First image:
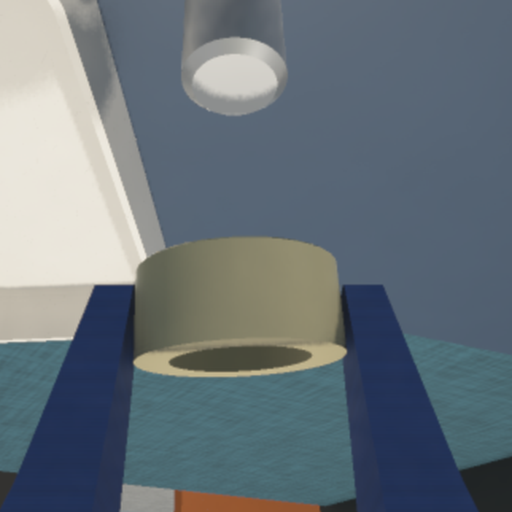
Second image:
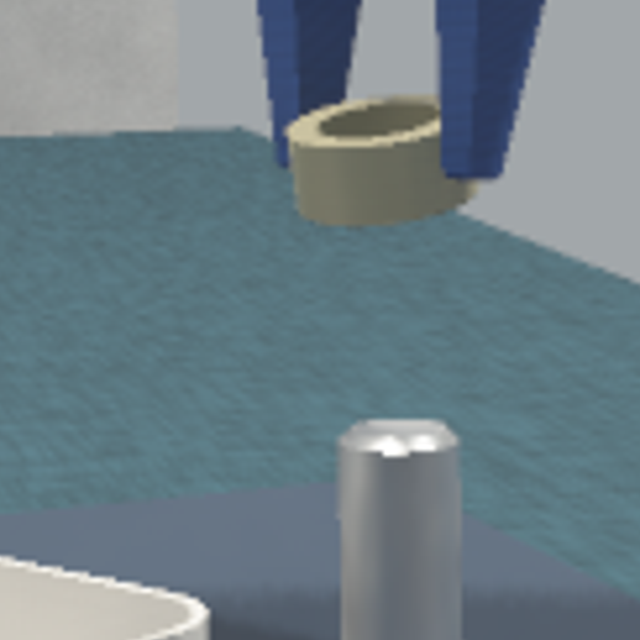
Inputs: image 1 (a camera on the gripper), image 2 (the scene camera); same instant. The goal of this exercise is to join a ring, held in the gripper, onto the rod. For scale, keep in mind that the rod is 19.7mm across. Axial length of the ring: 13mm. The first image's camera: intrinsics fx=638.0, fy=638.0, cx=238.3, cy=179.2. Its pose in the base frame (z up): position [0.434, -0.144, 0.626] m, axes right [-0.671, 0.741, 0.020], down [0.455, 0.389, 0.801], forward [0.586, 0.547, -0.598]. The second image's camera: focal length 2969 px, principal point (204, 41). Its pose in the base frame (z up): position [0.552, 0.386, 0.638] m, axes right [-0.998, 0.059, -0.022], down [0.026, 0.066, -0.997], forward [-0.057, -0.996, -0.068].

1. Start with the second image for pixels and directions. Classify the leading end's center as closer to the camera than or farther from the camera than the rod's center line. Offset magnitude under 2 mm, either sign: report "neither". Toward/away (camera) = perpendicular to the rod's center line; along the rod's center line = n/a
neither
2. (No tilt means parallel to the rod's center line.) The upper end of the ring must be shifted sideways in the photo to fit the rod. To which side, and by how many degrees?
Right, 6°
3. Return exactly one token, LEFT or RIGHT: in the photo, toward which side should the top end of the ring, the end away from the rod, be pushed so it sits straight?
RIGHT
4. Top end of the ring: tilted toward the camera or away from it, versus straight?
Toward
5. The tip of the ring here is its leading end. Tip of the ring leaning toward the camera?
No
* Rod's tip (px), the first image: (234, 86)
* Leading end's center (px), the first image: (236, 270)
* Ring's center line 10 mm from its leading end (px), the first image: (239, 337)
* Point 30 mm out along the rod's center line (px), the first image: (237, 224)
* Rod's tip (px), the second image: (398, 428)
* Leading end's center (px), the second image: (388, 198)
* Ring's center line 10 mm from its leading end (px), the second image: (381, 138)
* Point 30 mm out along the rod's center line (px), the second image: (395, 244)
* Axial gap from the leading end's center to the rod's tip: 37.5 mm
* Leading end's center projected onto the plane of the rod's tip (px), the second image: (392, 428)
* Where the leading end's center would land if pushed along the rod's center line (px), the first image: (232, 90)
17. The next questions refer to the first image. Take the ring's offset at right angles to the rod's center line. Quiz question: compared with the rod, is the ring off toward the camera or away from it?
Away from it
